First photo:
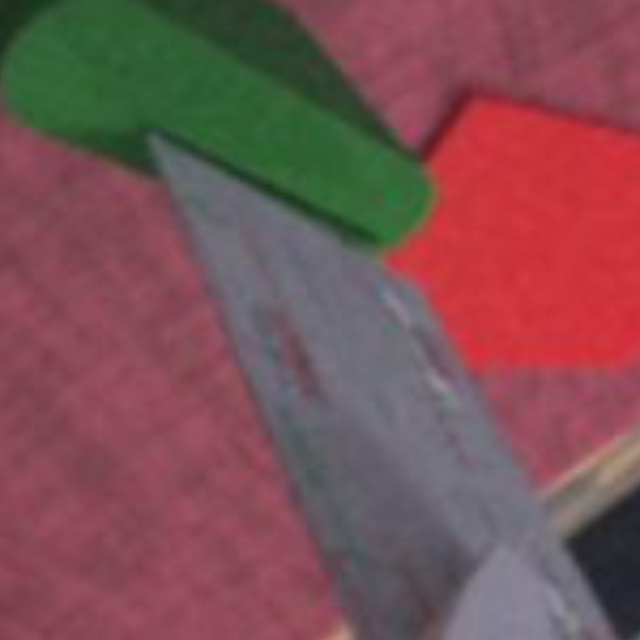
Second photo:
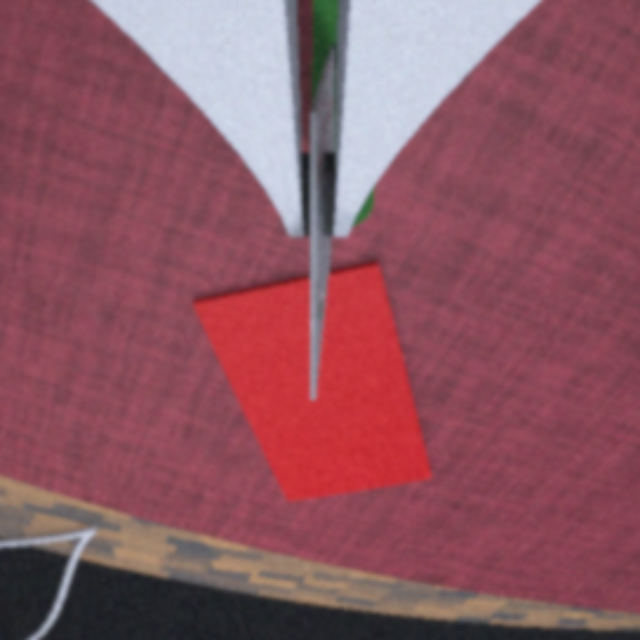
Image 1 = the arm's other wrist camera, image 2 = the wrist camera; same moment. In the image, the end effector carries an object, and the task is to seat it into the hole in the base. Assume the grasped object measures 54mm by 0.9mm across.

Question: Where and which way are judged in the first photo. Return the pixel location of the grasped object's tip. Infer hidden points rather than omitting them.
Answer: (292, 215)
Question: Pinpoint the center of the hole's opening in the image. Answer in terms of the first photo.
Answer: (273, 189)
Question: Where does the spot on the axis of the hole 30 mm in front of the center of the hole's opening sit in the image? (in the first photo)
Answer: (386, 344)
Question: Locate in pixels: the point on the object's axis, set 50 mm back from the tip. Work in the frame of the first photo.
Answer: (437, 501)
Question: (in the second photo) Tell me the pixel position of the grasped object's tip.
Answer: (332, 141)
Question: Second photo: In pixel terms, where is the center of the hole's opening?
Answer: (332, 133)
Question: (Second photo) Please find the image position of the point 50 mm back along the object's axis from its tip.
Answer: (323, 199)
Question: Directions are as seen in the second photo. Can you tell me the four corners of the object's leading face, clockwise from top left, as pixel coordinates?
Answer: (331, 51), (334, 51), (333, 226), (330, 226)
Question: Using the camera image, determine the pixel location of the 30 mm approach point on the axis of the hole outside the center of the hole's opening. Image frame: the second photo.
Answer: (334, 183)
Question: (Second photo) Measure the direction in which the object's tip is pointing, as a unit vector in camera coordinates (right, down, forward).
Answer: [0.07, -0.44, 0.90]
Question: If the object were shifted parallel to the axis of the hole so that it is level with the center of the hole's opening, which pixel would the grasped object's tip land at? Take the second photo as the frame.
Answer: (332, 133)
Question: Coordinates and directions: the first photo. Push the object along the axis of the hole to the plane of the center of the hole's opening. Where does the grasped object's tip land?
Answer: (274, 189)
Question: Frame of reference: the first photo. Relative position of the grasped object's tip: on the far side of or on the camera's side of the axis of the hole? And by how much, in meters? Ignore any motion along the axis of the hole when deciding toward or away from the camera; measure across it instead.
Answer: Far side, 0.0001 m
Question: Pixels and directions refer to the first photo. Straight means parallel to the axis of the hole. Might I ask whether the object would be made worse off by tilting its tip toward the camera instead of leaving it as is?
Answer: No
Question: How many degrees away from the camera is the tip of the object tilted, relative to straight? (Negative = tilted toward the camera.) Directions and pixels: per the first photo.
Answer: 9°
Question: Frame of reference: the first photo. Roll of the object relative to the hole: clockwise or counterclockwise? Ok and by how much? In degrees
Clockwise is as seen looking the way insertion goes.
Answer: Counterclockwise, 1 degree
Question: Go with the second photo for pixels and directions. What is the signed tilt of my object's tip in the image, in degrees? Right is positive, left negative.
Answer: 3°
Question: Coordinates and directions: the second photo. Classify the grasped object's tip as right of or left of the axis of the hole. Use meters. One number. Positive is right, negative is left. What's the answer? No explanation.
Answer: 0.0000
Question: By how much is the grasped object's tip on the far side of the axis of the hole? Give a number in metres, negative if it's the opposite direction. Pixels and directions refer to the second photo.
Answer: +0.0001
